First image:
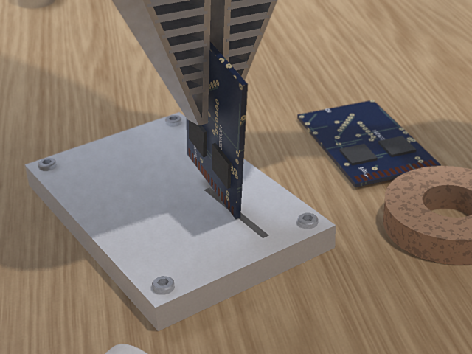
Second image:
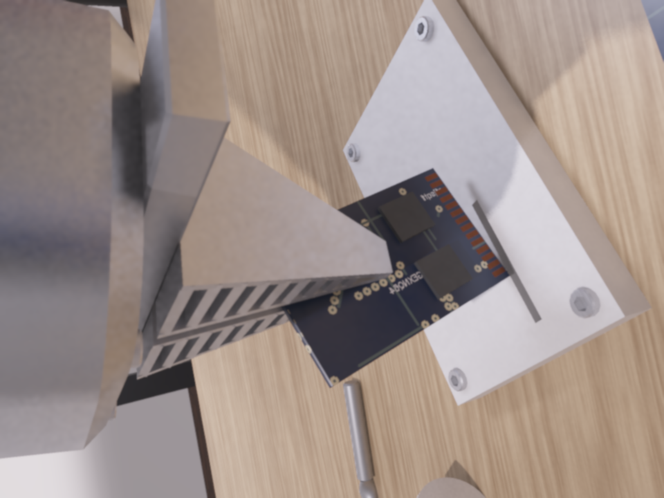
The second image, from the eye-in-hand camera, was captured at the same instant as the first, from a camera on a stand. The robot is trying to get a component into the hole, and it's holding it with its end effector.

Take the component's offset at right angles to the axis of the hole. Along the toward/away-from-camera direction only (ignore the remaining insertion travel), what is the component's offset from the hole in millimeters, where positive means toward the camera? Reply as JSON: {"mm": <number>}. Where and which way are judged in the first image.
{"mm": -8.9}
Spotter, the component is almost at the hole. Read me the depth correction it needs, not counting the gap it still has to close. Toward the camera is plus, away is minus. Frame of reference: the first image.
+8.9 mm
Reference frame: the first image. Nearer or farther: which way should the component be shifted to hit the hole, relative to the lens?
Nearer
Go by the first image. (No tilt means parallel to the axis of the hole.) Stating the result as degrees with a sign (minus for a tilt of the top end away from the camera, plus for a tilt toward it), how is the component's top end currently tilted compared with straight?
+14°
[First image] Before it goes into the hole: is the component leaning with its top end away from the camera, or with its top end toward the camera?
toward
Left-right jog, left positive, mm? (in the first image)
-6.0 mm
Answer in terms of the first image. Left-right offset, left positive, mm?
6.0 mm
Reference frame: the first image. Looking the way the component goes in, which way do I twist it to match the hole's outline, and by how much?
Counterclockwise, 4°
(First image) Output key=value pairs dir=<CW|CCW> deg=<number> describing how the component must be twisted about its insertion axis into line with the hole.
dir=CCW deg=4
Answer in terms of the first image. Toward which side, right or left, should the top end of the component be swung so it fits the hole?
left
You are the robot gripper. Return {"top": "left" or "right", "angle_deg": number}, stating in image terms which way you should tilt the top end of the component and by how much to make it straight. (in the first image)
{"top": "left", "angle_deg": 4}
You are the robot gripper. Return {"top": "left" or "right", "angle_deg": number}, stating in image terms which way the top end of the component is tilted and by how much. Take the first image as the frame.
{"top": "right", "angle_deg": 4}
